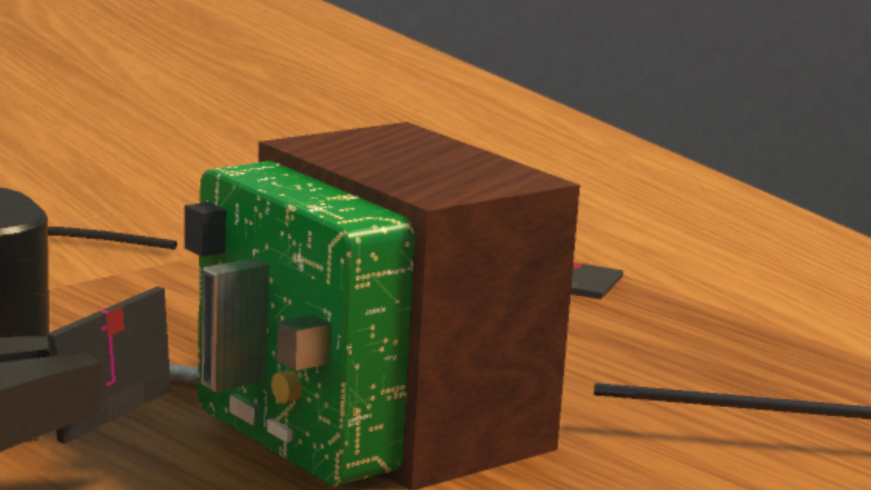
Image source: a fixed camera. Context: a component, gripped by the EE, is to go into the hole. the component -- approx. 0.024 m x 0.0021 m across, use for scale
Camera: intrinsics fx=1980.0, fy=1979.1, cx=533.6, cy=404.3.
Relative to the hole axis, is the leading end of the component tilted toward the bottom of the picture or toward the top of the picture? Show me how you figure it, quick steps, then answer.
Leading end at [164, 339]
10 mm back along its center line: [132, 354]
If it were straight, that would be at [123, 347]
The difference has a component of 8.4 px toward the bottom of the picture
At about 4.76 px/mm, that's 8.4 / 4.76 = 1.8 mm
Its back end leans asin(1.8 / 10) = 10° that way, so its leading end points toward the top of the picture
Answer: up

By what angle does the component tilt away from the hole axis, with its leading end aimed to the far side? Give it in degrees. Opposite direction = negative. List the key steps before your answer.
Leading end at [164, 339]
10 mm back along its center line: [132, 354]
If it were straight, that would be at [123, 347]
The difference has a component of 4.9 px to the near side
At about 2.33 px/mm, that's 4.9 / 2.33 = 2.1 mm
Its back end leans asin(2.1 / 10) = 12° that way, so its leading end points to the far side
Answer: 12

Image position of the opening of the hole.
[207, 330]

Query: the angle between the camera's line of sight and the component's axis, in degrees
49

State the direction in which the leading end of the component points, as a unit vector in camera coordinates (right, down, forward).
[0.55, -0.34, 0.76]

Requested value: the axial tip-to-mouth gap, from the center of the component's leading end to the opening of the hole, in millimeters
10.8

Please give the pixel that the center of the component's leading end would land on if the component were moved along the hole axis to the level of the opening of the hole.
[207, 330]

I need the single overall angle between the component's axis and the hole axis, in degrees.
16
